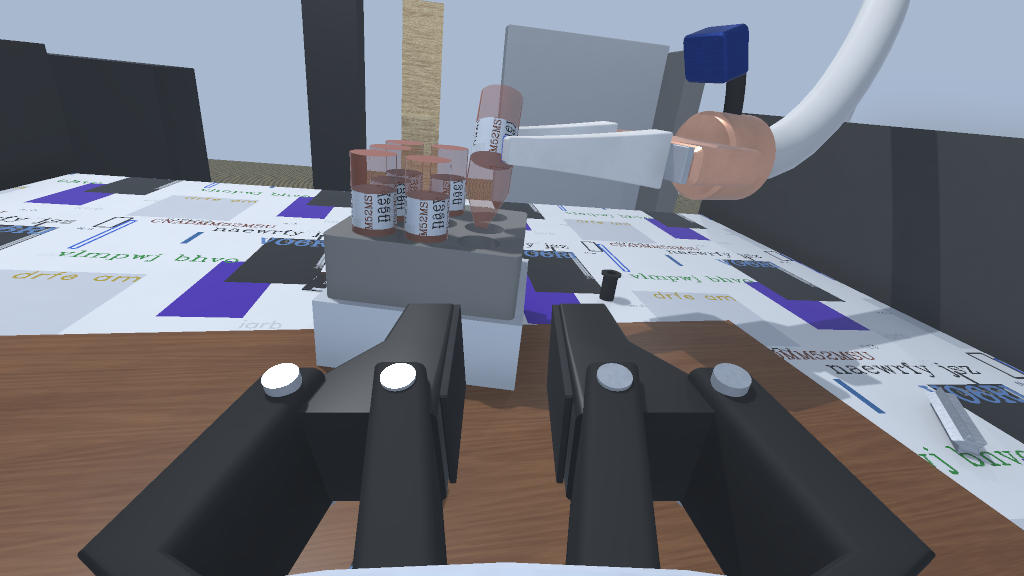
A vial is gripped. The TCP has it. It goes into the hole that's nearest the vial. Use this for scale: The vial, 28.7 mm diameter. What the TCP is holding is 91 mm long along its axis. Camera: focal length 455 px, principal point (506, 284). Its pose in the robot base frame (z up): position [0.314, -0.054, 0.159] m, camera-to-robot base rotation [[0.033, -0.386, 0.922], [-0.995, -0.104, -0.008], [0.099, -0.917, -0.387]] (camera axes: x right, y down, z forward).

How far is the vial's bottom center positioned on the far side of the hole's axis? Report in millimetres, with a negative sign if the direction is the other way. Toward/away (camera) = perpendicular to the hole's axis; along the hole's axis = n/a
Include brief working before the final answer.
Bottom at (480, 227), hole at (478, 242)
Gap along the axis ≈ 12.3 mm
Pushed straight in, it lands at (479, 246)
Its miss has a component of 3.9 px closer to the camera
Scale that way ≈ 0.47 px/mm
Offset = 3.9 / 0.47 = 8.3 mm
So: -8.3
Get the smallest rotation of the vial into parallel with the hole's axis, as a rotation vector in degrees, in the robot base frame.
[-3, -31, 0]
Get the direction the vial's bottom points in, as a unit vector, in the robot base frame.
[-0.52, 0.05, -0.85]
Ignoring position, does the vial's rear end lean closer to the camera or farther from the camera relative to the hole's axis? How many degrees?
farther, 31°
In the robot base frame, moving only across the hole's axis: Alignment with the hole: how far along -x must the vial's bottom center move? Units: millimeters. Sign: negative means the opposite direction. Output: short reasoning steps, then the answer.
Move right ≈ -0.9 mm, along [0.06, -1.00, 0.00]
Move farther from the camera ≈ 8.2 mm, along [1.00, 0.06, 0.00]
x: -0.9 × 0.06 + 8.2 × 1.0 = 8.1 mm
So: -8.1
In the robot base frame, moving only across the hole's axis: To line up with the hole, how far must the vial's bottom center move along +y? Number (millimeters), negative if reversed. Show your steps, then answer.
Move right ≈ -0.9 mm, along [0.06, -1.00, 0.00]
Move farther from the camera ≈ 8.2 mm, along [1.00, 0.06, 0.00]
y: -0.9 × -1.0 + 8.2 × 0.06 = 1.4 mm
So: +1.4
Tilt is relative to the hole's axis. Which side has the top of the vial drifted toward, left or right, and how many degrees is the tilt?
Right, 5°
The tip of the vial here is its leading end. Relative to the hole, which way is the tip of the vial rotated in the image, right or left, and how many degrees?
Left, 5 degrees
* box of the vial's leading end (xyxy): [475, 226, 486, 229]
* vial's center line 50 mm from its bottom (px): (492, 154)
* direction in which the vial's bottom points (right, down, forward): [-0.15, 0.98, -0.15]
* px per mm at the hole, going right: 1.5
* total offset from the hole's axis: 8.2 mm
